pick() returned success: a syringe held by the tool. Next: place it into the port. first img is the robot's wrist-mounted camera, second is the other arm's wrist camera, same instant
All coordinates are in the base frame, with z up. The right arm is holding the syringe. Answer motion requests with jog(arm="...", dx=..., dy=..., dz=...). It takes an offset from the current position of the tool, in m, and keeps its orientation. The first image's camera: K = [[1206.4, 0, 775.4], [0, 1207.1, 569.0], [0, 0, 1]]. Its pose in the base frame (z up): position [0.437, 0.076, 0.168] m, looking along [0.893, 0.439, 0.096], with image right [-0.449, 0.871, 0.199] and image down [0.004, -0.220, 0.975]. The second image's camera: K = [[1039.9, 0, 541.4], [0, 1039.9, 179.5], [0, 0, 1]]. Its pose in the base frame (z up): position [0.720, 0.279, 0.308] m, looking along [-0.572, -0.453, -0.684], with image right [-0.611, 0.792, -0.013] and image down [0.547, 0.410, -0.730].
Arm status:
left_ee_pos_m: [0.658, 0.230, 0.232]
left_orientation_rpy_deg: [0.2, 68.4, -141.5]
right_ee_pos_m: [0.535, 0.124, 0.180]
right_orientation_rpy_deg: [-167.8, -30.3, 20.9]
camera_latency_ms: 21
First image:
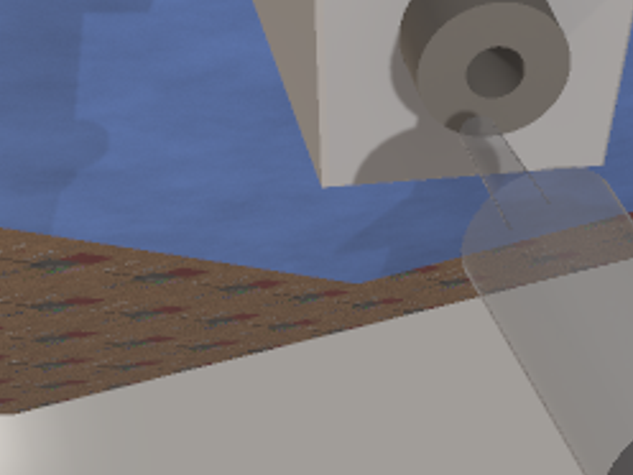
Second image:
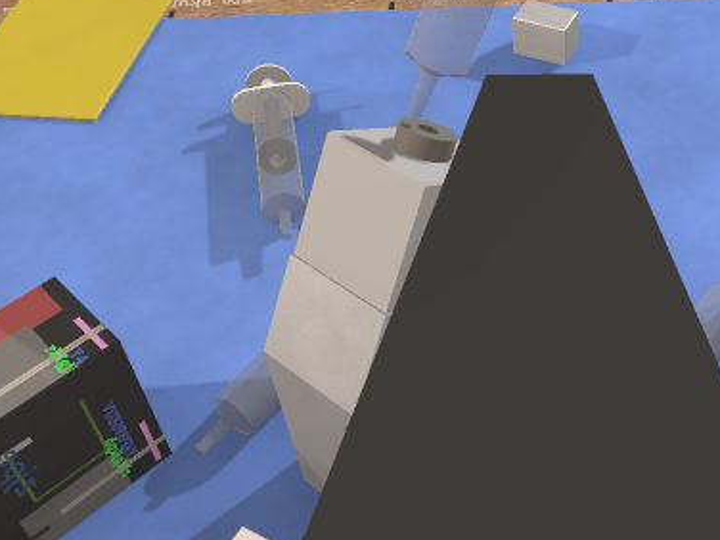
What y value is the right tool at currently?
0.124 m
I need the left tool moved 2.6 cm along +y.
jog(arm="left", dx=0.000, dy=0.026, dz=0.000)
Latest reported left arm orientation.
[0.2, 68.4, -141.5]
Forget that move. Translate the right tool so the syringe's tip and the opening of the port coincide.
jog(arm="right", dx=-0.002, dy=0.003, dz=-0.005)
